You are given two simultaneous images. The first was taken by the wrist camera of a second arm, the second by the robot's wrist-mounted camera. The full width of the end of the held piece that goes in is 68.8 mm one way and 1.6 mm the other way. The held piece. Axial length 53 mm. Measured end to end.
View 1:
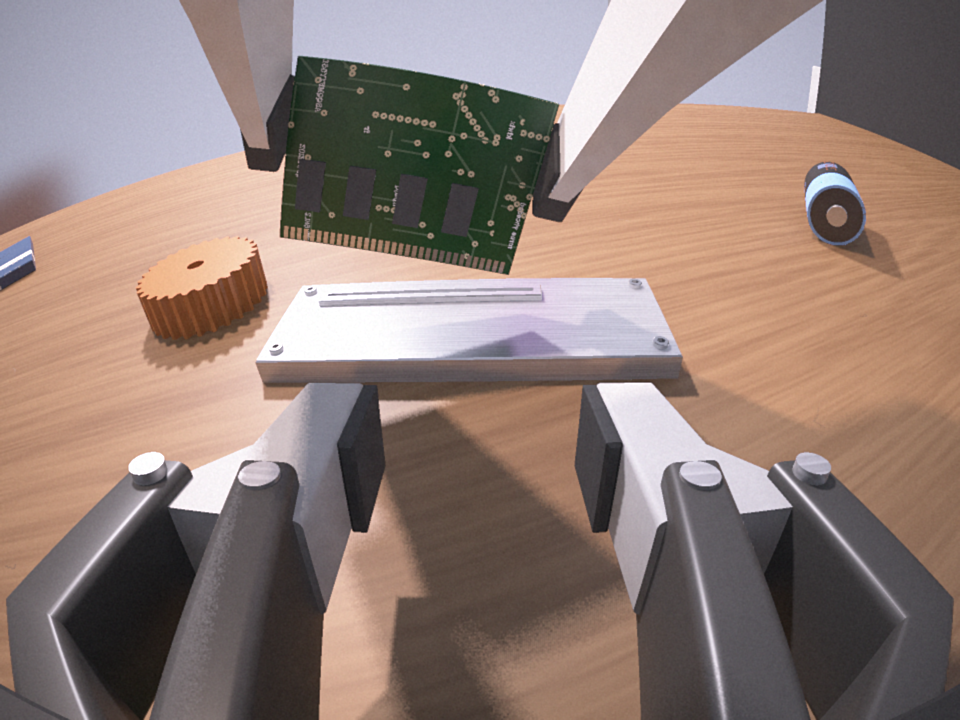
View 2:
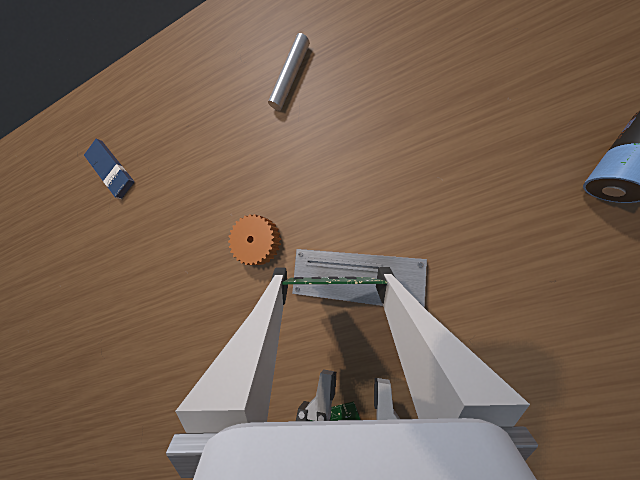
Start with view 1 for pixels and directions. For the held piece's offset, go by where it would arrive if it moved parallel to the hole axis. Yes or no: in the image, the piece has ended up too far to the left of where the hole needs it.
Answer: Yes

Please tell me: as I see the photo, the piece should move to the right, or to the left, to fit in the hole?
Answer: To the right

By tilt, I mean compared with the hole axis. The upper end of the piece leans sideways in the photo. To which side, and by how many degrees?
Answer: Right, 16°

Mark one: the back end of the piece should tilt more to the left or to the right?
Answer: left

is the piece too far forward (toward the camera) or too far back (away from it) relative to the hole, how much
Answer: too far forward, 10.8 mm

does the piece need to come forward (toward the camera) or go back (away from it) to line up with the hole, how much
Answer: back, 10.8 mm

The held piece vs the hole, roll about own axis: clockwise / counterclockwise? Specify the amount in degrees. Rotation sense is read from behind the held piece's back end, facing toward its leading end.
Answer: counterclockwise, 6°
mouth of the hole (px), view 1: [427, 291]
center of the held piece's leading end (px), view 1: [394, 254]
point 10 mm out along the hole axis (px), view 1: [424, 263]
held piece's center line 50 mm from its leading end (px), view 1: [427, 83]
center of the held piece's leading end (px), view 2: [330, 278]
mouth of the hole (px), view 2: [341, 264]
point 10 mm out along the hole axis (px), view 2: [340, 264]
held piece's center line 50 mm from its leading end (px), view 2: [334, 282]
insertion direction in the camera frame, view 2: [0.26, 0.10, 0.96]
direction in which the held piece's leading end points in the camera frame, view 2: [-0.02, 0.11, 0.99]
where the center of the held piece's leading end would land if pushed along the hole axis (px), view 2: [334, 276]
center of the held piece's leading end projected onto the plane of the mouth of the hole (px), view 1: [402, 311]

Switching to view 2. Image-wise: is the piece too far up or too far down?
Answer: Too far down

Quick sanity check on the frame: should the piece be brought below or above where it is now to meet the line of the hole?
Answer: Above

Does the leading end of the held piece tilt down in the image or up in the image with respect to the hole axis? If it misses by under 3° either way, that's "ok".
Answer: ok
